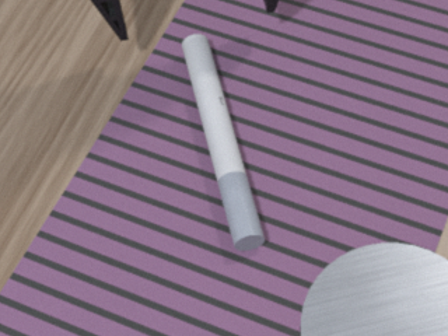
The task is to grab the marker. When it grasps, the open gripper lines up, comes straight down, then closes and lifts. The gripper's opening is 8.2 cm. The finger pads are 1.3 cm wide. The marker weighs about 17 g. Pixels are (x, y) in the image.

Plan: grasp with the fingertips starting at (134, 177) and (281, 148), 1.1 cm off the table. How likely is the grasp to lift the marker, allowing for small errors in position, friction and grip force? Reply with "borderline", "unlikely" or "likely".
borderline
